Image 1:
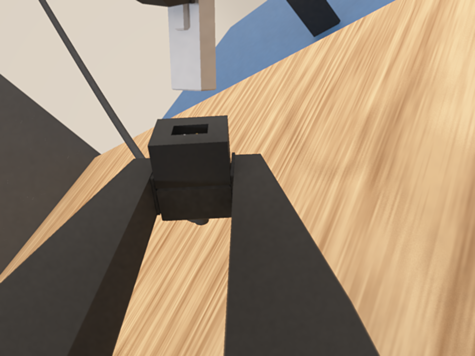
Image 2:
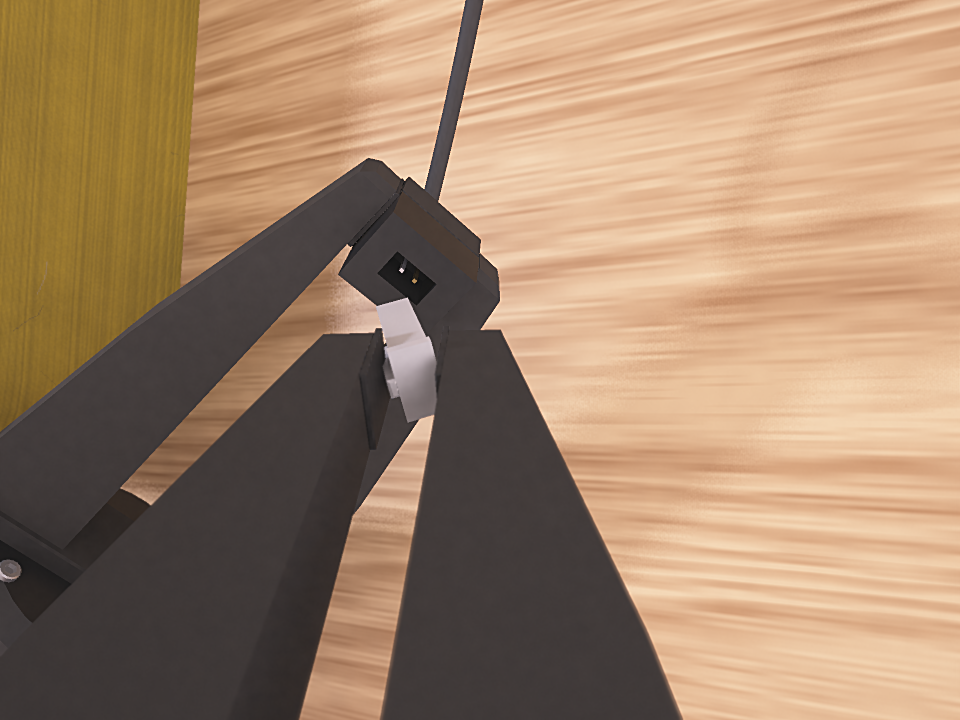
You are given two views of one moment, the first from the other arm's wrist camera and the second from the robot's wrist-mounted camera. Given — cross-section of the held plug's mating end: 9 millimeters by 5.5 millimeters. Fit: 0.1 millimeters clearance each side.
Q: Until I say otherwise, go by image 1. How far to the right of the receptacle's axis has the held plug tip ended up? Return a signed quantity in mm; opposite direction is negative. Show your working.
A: Tip at (193, 90), receptacle at (190, 129)
Gap along the axis ≈ 11.5 mm
Pushed straight in, it lands at (198, 134)
Its miss has a component of 8.1 px to the right
Scale that way ≈ 3.95 px/mm
Offset = 8.1 / 3.95 = 2.1 mm
=> 2.1
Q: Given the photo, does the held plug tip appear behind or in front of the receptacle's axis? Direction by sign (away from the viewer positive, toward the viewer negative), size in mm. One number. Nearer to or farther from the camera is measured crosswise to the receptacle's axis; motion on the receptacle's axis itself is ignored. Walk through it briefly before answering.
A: Image 1: tip at (193, 90), receptacle at (190, 129)
Image 2: tip at (398, 326), receptacle at (407, 278)
Let g be the gap along the axis, d the offset away from image 1's camera, and s the offset to the right in image 1
s ≈ 2.1 mm
In image 1 it looks 9.0 mm out along the axis: 0.91 g + 0.42 d = 9.0
In image 2 it looks 8.1 mm out along the axis: 0.4 g - 0.88 d + 0.26 s = 8.1
Solving: g = 11.4 mm, d = -3.4 mm
=> -3.4
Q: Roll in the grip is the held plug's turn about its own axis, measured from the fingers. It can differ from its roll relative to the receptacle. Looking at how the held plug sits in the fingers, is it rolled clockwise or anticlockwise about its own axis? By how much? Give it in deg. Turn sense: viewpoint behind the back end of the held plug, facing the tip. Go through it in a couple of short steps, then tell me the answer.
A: Across its tip, its midline runs from (179, 89) to (208, 90)
Square in the fingers, that would run from (182, 89) to (206, 90)
So it's rolled about 11° anticlockwise
=> 11° anticlockwise
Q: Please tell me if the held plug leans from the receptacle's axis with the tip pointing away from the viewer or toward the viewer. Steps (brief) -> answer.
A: If it were straight, the held plug would be seen about 71° from end-on
It's seen about 87° from end-on
Its back end leans 87 - 71 = 16° away from the viewer, so its tip points toward the viewer
=> Toward
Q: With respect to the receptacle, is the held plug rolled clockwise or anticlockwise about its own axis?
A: Clockwise
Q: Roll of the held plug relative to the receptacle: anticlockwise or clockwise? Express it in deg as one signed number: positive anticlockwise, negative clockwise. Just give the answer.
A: -35
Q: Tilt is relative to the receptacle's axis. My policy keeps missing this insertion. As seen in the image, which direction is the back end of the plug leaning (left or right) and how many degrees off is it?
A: Right, 5 degrees
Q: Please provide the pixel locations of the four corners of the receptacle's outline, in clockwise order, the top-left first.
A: (173, 125), (208, 123), (207, 133), (170, 135)
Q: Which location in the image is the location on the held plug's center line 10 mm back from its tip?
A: (192, 45)
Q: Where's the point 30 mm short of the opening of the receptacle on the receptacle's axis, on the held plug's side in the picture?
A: (174, 2)
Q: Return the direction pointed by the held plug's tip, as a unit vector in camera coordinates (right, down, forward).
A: [0.00, 0.96, 0.28]
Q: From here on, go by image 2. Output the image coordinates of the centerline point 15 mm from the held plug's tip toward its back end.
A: (408, 352)
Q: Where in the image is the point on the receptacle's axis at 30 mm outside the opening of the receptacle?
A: (382, 357)
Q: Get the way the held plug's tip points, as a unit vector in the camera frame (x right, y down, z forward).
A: [-0.19, -0.31, 0.93]
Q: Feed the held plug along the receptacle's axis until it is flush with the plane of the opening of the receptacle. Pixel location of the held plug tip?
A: (406, 299)
